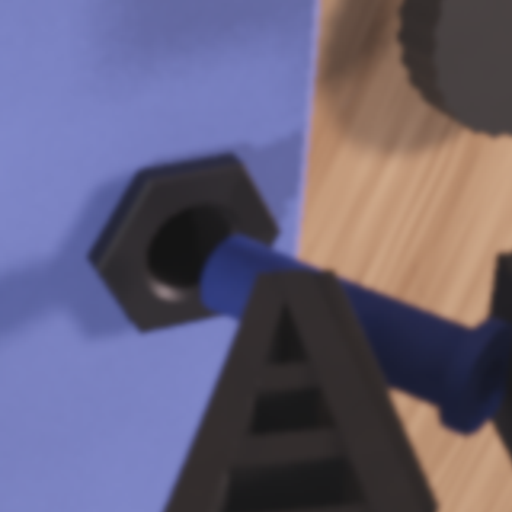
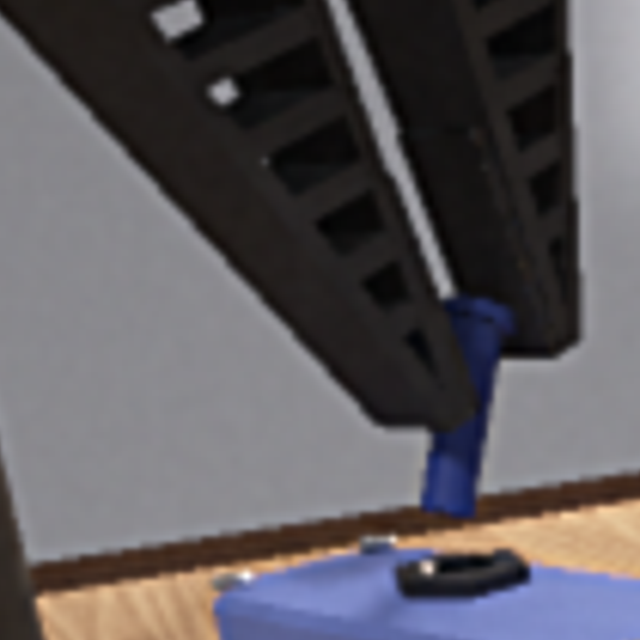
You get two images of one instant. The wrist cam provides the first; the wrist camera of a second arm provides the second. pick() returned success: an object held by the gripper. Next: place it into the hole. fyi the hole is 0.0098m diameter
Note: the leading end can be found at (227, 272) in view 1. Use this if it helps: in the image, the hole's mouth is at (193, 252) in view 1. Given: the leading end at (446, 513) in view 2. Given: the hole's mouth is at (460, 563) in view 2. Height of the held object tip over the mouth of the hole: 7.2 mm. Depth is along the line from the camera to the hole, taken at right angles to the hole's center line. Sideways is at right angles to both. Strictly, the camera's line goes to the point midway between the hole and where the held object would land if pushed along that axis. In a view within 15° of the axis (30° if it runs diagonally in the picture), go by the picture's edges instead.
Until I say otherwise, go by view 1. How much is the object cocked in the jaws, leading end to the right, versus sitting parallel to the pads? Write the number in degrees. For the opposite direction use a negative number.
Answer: -41
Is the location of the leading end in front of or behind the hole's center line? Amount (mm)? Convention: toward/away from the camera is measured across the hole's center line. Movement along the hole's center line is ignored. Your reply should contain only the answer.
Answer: 1 mm in front
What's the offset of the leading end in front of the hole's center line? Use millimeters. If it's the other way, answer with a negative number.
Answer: 1
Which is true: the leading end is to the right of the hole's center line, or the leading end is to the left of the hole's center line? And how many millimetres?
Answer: 1 mm right
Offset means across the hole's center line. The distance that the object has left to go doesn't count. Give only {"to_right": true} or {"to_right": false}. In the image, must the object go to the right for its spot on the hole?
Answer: {"to_right": false}
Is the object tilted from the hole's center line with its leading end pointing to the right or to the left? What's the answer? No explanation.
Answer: Left
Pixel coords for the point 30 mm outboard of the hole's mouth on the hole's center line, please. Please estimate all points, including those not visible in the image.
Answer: (348, 410)
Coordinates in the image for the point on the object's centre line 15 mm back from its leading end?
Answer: (354, 326)
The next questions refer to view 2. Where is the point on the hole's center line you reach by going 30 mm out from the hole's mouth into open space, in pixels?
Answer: (429, 348)
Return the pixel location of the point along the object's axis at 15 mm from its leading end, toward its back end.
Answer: (463, 408)
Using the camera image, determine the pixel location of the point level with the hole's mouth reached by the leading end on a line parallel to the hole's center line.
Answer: (453, 563)
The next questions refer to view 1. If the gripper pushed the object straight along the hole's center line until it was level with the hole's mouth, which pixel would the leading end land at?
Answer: (194, 239)
